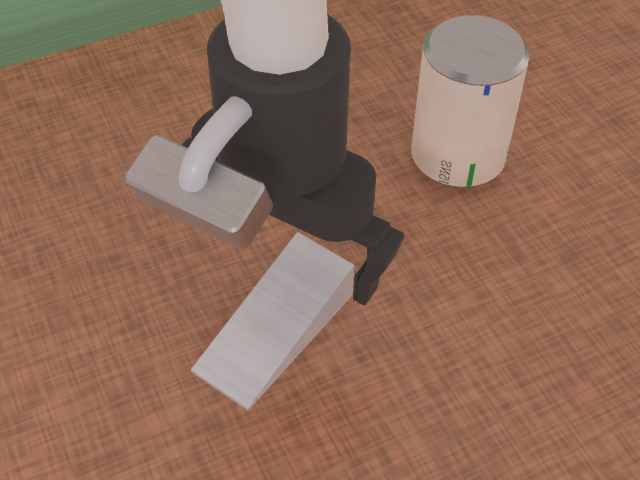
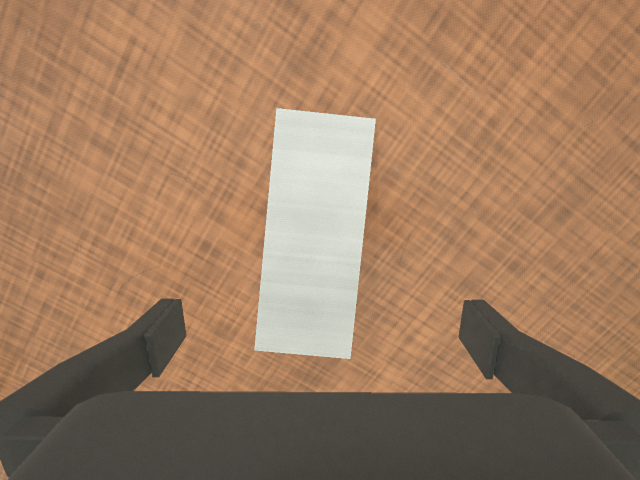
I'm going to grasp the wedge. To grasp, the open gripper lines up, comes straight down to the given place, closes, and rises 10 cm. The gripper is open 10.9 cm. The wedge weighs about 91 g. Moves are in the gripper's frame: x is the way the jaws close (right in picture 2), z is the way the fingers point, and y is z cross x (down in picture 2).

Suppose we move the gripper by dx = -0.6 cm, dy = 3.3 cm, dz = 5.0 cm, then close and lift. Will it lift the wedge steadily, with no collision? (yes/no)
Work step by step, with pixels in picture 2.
Open fingertips: (215, 322) and (407, 323)
Their height above the table: 0.8 cm
Way in: clear.
The fingers overlap it by 2.6 cm from their tips.
Width at the pads: 4.7 cm
Once gripped, the pads press on it head-on.
Weight: about 91 g
Center of mass: (311, 261), 3.9 cm horizontally from the middle of where it's gripped
The pads can hold that.
Answer: yes
